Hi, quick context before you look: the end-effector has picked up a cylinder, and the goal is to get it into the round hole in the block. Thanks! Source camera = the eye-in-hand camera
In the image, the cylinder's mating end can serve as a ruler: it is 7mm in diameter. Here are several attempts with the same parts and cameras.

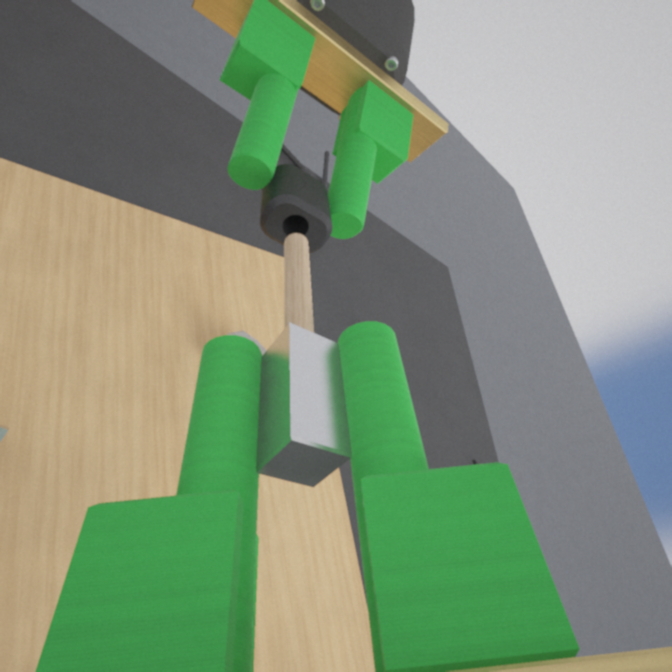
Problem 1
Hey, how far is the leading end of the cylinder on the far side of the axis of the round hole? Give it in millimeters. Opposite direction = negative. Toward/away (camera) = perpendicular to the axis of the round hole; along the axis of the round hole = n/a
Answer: 0.0
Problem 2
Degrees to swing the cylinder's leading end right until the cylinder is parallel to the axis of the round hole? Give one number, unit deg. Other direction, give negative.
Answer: 0
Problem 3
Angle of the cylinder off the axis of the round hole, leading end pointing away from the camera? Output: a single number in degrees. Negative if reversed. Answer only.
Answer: 0
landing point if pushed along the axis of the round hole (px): (295, 226)
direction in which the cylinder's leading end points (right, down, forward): [-0.08, -0.70, 0.71]

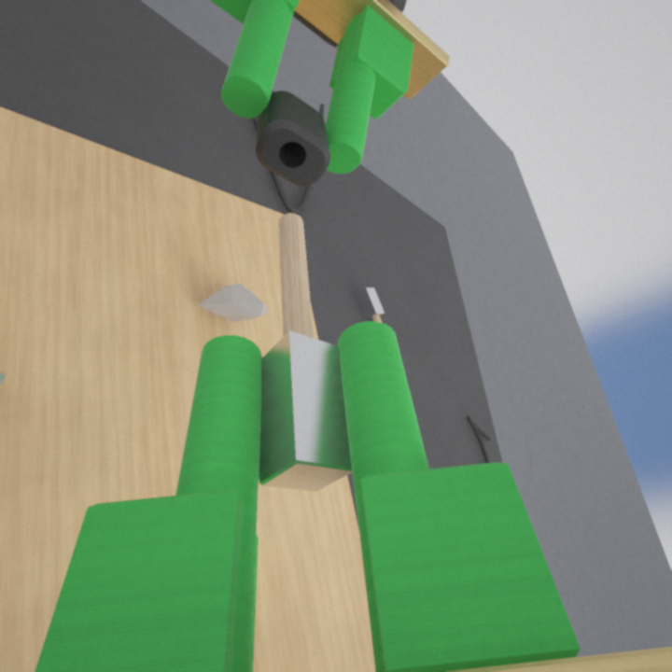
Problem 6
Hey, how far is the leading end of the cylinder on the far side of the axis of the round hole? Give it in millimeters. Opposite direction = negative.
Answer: 8.4
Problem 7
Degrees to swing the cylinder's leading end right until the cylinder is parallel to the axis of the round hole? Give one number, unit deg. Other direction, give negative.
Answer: 1
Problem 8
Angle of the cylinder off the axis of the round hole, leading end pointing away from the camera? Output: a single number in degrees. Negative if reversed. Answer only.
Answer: -6
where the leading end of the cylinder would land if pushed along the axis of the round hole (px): (288, 180)
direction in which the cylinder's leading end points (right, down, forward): [-0.10, -0.81, 0.57]

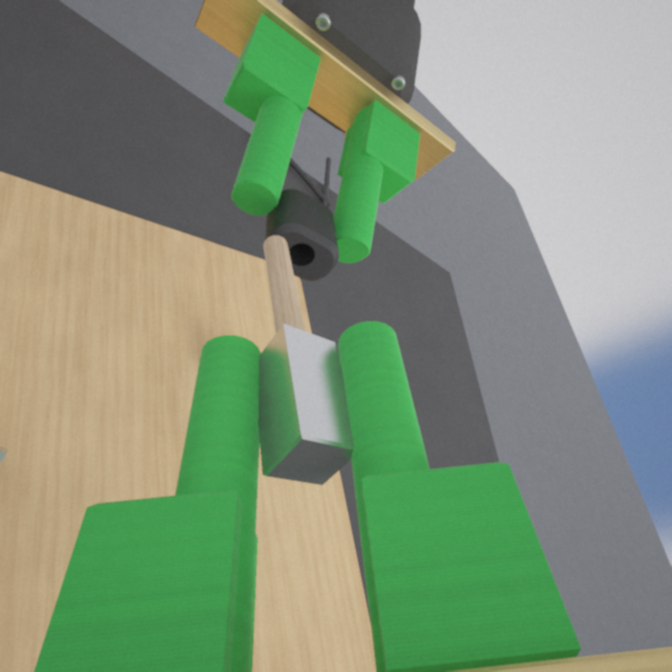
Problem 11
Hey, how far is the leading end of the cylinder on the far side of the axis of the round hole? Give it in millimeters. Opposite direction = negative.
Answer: -3.5
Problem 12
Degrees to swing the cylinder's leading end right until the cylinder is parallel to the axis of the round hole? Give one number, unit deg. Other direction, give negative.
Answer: 6
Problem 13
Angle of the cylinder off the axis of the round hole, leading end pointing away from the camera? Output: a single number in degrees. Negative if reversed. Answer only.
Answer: 1
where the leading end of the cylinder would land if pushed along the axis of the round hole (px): (275, 244)
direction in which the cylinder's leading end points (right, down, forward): [-0.19, -0.69, 0.70]

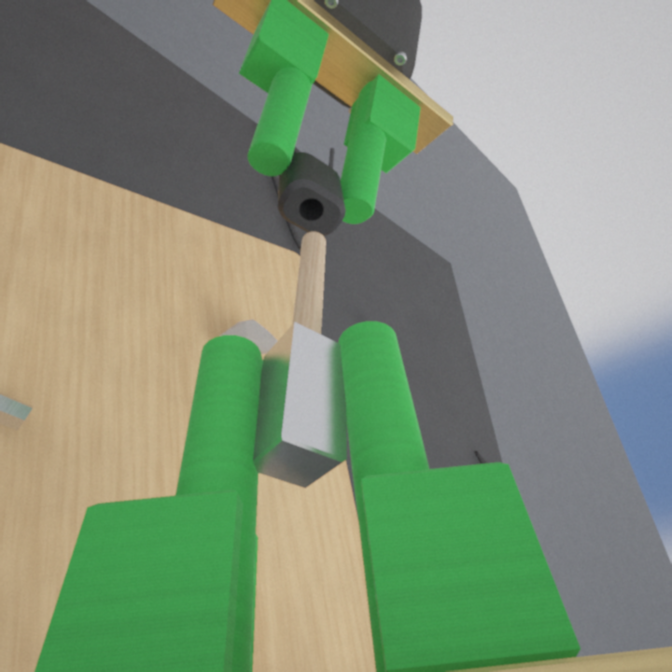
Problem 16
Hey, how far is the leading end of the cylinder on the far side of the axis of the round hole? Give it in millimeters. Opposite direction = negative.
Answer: -1.6
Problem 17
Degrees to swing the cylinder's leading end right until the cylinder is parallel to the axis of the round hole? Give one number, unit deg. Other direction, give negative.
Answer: -5
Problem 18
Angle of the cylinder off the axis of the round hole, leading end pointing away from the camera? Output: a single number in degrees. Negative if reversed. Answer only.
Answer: 0
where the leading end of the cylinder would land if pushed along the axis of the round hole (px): (311, 205)
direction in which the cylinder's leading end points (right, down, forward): [0.01, -0.71, 0.71]

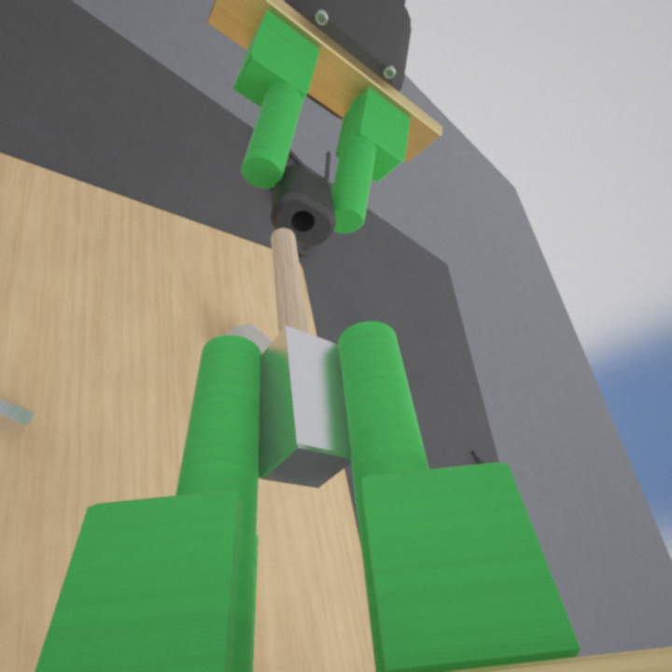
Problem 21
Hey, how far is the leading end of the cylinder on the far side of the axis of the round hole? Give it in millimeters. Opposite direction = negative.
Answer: -8.8
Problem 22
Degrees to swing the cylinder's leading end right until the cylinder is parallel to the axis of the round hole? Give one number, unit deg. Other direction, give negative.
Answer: 4
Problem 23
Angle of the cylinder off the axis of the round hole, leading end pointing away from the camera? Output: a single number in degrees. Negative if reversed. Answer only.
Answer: -3
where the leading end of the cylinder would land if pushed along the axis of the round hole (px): (283, 197)
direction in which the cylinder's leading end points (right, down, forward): [-0.14, -0.73, 0.67]

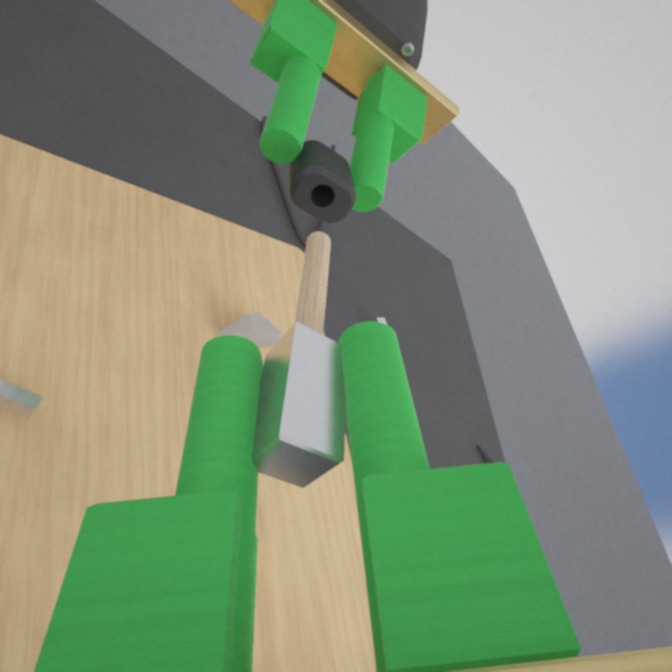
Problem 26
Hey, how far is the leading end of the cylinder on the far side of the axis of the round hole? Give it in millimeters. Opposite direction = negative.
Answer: 0.2
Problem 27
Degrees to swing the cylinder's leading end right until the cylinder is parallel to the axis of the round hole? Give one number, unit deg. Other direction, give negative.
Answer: -7
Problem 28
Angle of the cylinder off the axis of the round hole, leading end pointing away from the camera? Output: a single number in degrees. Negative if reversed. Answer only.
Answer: 0
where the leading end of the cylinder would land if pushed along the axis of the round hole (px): (314, 197)
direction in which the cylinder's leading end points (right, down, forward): [0.04, -0.71, 0.70]

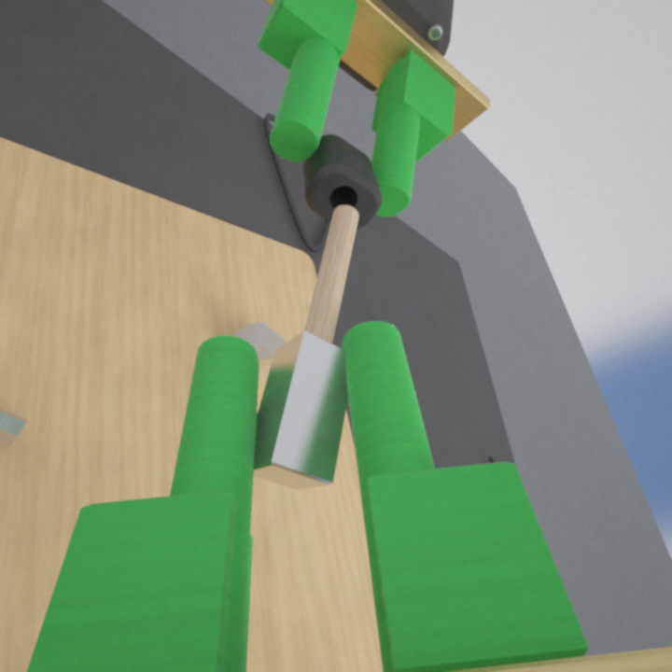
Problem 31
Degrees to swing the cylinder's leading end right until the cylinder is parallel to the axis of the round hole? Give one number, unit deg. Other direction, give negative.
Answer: -17
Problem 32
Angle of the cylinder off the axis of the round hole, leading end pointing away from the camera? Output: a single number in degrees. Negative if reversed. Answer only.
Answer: -12
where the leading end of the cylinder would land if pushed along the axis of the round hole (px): (343, 199)
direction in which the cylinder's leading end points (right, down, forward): [0.17, -0.84, 0.51]

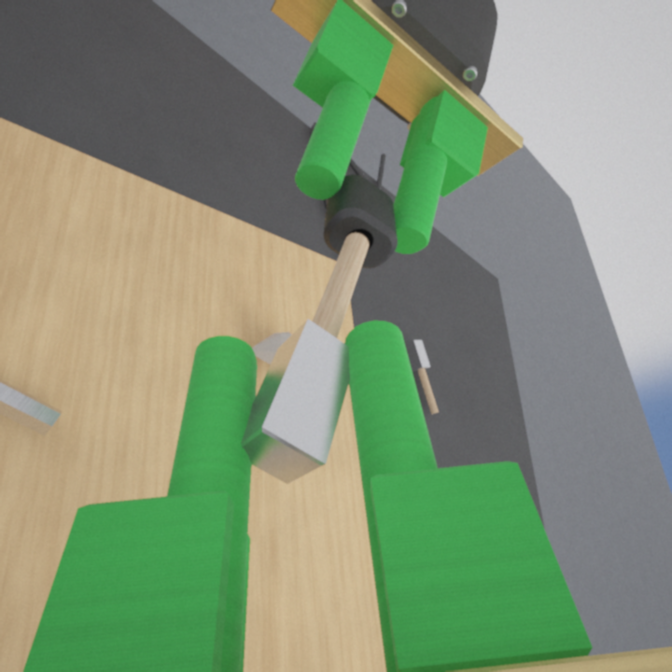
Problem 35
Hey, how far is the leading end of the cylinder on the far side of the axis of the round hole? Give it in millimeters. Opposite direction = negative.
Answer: -1.3
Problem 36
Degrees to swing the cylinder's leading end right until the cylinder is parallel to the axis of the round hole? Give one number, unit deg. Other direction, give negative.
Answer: -12
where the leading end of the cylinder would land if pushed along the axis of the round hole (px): (356, 236)
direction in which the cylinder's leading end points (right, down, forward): [0.24, -0.69, 0.69]
